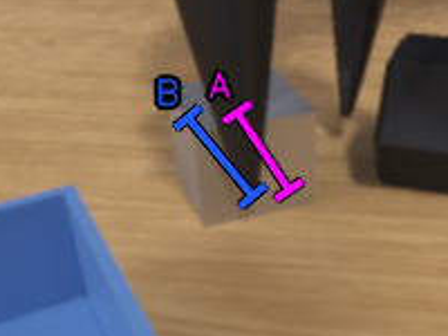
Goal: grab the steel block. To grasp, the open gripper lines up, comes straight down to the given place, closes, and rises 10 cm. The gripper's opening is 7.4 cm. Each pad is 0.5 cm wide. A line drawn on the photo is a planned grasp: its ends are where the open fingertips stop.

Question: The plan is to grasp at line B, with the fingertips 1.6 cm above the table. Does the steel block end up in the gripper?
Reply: Yes
